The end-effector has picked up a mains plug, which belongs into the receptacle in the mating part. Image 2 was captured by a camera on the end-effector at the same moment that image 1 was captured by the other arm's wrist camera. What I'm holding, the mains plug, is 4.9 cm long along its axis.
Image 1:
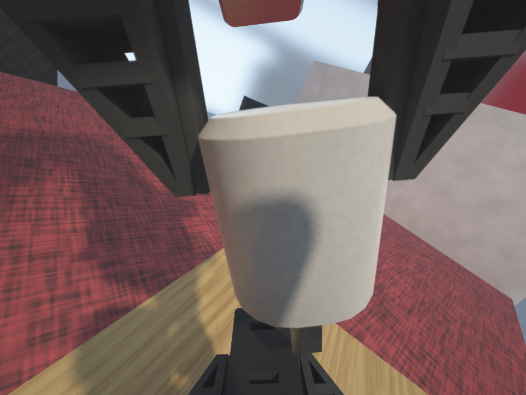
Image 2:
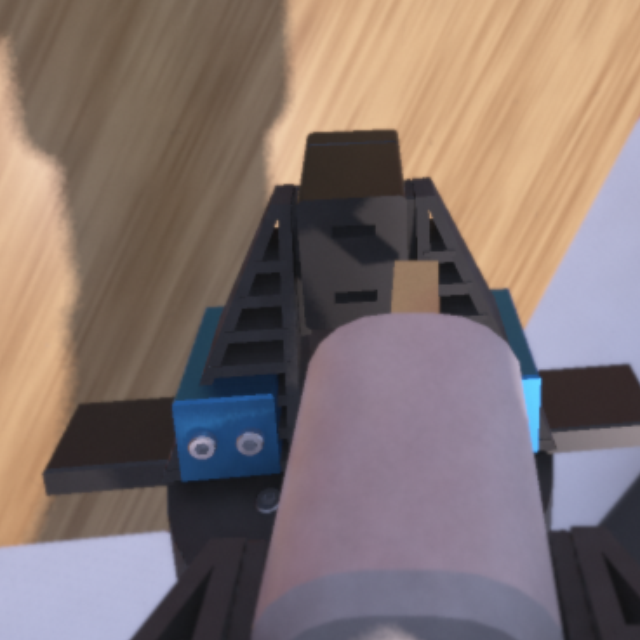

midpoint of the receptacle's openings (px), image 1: (263, 349)
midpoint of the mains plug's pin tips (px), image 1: (301, 323)
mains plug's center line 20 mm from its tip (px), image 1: (297, 258)
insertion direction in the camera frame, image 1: [0.01, 0.91, 0.41]
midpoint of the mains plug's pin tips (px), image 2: (417, 298)
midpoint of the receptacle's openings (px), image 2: (354, 264)
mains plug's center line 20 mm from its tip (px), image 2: (414, 410)
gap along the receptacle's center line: 9.2 mm
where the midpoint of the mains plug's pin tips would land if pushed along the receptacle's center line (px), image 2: (412, 260)
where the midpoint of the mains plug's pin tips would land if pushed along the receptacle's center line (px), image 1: (299, 347)

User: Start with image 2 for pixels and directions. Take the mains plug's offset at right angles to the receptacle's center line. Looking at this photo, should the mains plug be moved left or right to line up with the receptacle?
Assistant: It should be moved left.

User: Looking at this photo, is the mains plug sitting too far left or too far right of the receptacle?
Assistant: It's sitting too far right.

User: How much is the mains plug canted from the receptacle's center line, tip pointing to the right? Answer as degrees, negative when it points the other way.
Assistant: +6

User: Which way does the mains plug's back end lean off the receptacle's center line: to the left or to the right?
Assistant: left

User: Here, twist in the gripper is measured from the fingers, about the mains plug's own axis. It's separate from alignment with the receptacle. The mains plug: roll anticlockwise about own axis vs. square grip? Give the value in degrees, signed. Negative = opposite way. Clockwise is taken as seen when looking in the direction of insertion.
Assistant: +1
